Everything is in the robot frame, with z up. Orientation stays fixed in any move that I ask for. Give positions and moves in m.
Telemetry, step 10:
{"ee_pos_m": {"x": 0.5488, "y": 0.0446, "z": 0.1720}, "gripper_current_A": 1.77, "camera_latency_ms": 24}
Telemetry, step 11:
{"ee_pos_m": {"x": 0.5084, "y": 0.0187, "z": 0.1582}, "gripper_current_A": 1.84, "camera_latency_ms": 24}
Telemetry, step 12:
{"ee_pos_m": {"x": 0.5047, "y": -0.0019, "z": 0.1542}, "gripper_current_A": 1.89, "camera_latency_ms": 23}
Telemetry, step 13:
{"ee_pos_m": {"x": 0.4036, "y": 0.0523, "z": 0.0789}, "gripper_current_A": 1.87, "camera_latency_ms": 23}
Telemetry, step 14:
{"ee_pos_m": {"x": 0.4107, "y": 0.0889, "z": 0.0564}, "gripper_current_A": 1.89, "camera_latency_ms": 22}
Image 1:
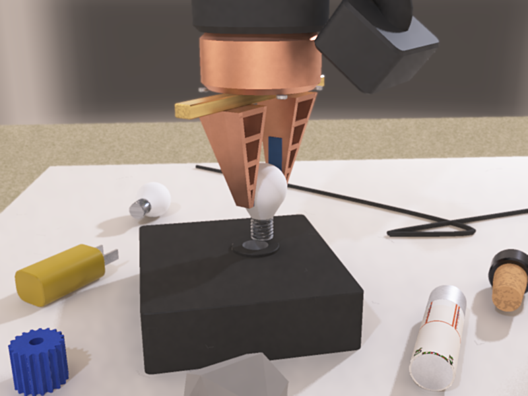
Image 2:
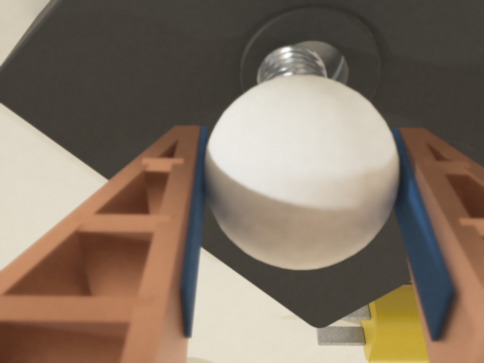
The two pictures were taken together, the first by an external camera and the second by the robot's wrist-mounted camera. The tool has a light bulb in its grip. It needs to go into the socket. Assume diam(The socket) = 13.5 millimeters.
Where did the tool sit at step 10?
{"x": 0.5488, "y": 0.0446, "z": 0.1720}
